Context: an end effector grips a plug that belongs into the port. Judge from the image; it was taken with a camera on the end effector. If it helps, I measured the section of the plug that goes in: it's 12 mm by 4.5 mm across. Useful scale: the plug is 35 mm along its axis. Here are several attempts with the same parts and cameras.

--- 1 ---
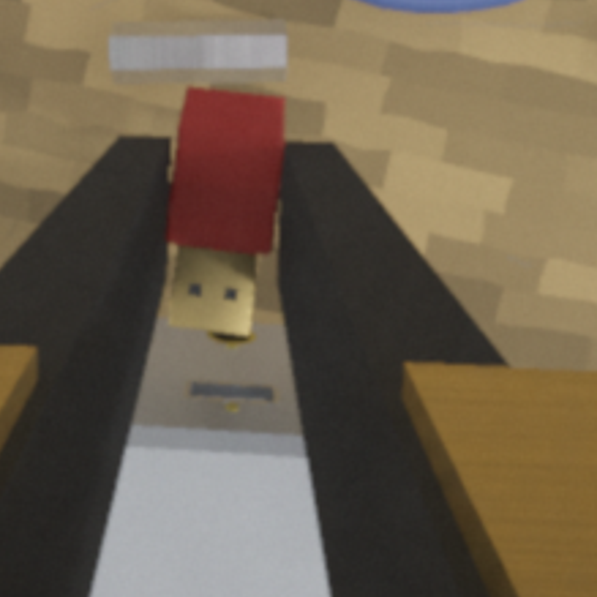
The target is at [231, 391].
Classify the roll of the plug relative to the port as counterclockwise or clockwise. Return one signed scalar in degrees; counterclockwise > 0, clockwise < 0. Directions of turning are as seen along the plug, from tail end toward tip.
0
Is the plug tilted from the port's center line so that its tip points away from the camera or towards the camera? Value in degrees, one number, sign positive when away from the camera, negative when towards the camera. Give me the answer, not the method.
-9
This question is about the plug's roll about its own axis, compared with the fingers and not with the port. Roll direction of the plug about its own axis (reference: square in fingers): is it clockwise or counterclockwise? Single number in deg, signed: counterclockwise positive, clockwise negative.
0
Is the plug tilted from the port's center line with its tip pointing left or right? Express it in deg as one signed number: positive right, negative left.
-4
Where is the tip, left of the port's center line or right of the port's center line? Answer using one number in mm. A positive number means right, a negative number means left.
-3.9
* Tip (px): [208, 328]
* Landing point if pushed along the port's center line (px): [205, 388]

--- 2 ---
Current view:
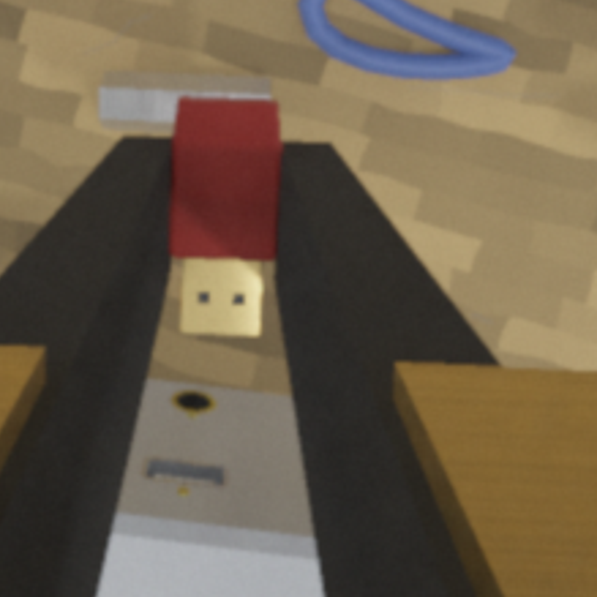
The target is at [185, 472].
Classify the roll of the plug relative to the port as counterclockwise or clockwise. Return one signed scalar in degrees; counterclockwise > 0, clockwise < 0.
1
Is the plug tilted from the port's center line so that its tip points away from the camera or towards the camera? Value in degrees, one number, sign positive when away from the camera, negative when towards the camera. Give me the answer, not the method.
0
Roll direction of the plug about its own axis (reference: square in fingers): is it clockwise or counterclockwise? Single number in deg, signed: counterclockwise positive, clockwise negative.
0
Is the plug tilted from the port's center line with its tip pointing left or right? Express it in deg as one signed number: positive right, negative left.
4
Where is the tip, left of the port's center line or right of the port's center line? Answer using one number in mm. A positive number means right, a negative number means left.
2.9
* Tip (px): [220, 329]
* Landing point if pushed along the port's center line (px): [202, 486]

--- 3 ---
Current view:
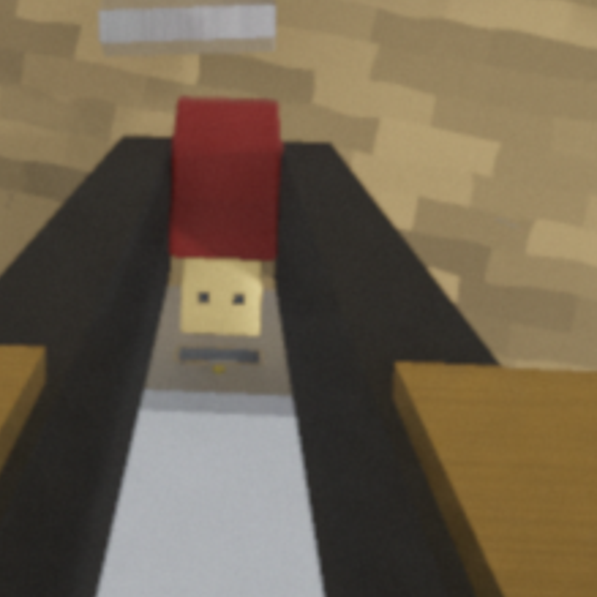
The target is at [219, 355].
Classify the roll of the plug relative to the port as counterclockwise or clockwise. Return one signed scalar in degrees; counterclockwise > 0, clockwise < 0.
0
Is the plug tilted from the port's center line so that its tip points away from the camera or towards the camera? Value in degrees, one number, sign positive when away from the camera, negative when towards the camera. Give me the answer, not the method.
0
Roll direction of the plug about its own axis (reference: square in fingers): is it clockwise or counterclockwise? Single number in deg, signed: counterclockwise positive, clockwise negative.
0
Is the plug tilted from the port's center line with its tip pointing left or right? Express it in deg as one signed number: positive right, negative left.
0
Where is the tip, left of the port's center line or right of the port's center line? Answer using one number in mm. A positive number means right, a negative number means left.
0.0
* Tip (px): [220, 329]
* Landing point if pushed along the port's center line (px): [219, 355]

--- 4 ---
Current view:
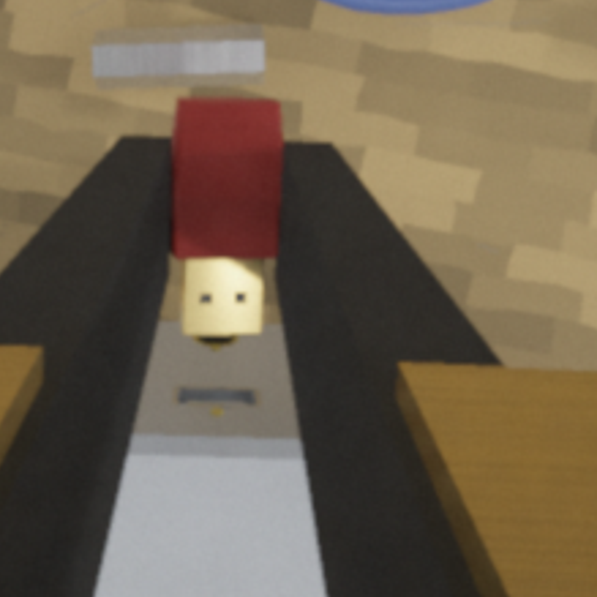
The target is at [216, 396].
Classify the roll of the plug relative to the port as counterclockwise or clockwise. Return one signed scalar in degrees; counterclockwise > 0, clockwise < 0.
8
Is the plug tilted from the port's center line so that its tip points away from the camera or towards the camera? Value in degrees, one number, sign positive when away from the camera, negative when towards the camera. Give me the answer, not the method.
-1
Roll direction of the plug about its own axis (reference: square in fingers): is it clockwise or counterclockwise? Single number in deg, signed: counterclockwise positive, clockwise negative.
9
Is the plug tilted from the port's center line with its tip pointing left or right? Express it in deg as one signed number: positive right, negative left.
0
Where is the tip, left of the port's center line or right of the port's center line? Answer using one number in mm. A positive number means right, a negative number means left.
0.2
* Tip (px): [220, 329]
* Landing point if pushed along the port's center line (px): [217, 409]

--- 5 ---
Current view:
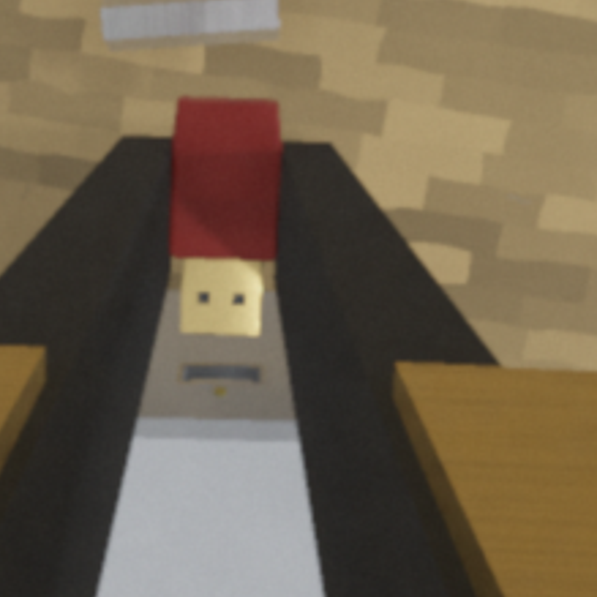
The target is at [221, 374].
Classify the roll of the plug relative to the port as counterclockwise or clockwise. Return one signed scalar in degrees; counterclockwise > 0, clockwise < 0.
2
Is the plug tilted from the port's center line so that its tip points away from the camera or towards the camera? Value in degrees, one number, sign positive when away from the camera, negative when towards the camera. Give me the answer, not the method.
-5
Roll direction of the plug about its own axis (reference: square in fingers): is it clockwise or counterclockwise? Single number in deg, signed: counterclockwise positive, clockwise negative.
0
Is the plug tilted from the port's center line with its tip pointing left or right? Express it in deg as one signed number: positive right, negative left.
-2
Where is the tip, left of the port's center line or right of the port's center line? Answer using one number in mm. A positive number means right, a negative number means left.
-0.1
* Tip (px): [220, 329]
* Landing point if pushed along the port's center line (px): [220, 384]

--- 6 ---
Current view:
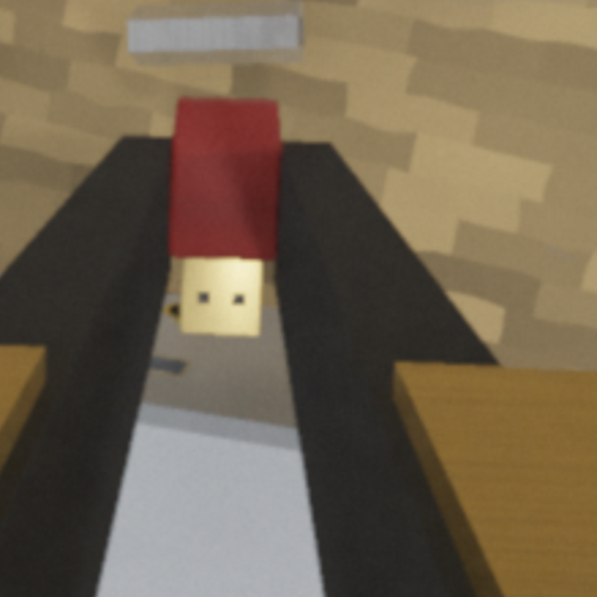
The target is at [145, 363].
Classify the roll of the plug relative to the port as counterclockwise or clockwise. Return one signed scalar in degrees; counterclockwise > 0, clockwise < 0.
13
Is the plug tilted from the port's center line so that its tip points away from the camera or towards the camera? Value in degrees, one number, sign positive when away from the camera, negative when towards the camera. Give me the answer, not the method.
0
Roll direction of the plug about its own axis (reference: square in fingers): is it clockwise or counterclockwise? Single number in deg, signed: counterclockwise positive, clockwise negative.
0
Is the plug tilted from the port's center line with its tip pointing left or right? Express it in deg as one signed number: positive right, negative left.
0
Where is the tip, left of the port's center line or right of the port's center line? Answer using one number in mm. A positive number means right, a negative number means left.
11.4
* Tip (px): [220, 329]
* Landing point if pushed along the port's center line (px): [218, 369]

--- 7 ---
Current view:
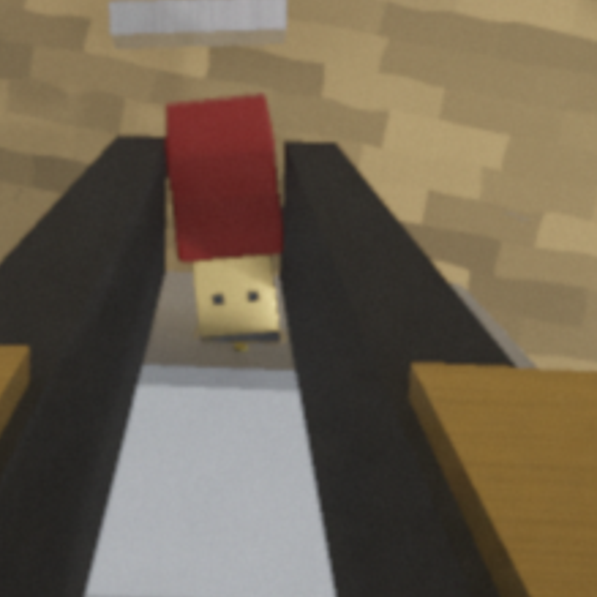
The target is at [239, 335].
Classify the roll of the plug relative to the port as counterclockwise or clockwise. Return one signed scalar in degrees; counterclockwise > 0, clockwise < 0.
0
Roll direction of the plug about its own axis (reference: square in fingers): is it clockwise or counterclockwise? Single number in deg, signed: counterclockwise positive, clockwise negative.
0
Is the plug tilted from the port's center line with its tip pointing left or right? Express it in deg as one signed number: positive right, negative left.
8
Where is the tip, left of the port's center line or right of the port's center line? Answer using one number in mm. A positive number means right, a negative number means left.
-0.1
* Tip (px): [239, 329]
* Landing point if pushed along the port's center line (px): [239, 334]

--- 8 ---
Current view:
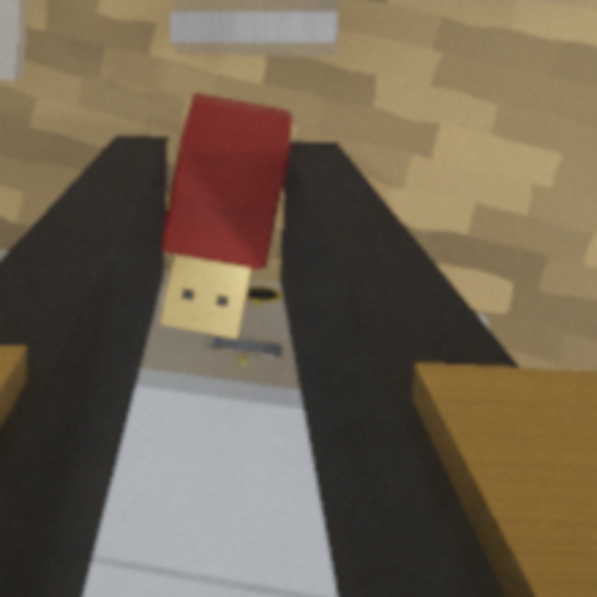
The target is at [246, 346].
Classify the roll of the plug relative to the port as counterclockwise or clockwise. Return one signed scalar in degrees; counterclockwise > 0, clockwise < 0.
8
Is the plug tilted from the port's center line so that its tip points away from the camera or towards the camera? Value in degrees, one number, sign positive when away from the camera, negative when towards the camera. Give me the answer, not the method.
1
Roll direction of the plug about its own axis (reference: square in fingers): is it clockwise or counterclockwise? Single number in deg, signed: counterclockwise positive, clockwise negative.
0
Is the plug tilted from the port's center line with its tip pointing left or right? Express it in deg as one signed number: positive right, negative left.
-7
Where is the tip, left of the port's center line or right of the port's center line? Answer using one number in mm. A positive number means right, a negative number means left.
-7.8
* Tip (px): [199, 325]
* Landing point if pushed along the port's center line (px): [196, 374]
